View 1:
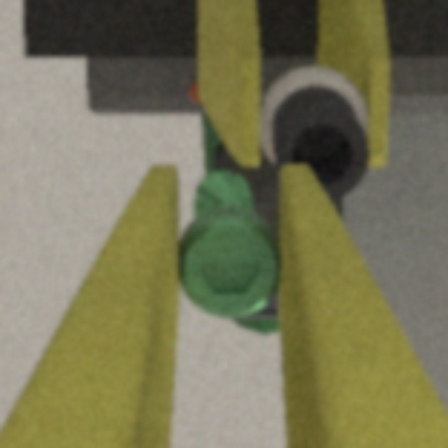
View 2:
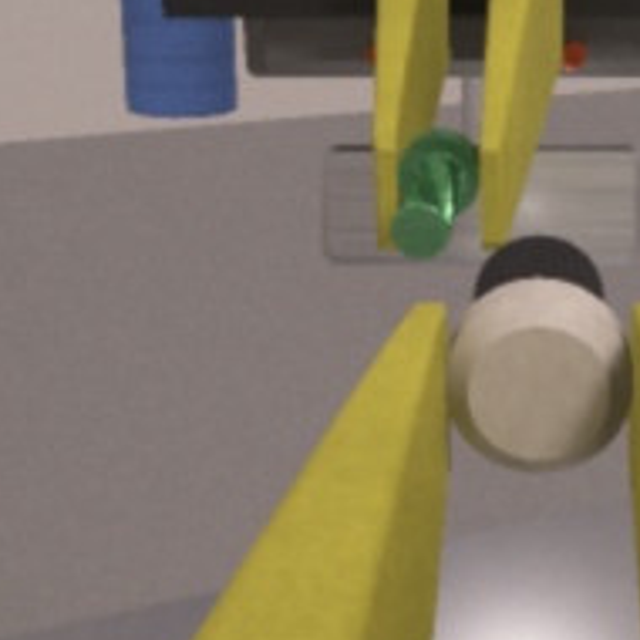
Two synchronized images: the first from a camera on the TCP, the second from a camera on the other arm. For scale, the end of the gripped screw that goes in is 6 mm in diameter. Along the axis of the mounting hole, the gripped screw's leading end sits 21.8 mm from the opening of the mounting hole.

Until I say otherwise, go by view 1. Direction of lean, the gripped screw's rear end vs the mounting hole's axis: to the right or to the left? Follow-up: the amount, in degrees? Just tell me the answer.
Right, 1.9°

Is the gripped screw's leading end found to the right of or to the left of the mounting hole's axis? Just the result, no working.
Left

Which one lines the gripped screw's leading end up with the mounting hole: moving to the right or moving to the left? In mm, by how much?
Right, 11.8 mm

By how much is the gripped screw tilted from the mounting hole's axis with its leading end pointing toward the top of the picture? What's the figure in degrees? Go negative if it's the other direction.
+0.7
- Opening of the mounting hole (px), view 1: [322, 155]
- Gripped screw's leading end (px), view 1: [221, 196]
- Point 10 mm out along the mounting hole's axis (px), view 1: [327, 173]
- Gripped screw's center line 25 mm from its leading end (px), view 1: [229, 265]
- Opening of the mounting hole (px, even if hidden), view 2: [538, 297]
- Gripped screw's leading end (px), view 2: [419, 232]
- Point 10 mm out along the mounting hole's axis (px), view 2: [538, 265]
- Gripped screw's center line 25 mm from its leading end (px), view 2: [441, 170]
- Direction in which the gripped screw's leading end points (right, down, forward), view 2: [-0.03, 0.37, -0.93]
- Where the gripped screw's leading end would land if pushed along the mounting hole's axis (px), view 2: [403, 299]
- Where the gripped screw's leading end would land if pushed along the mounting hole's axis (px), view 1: [222, 154]
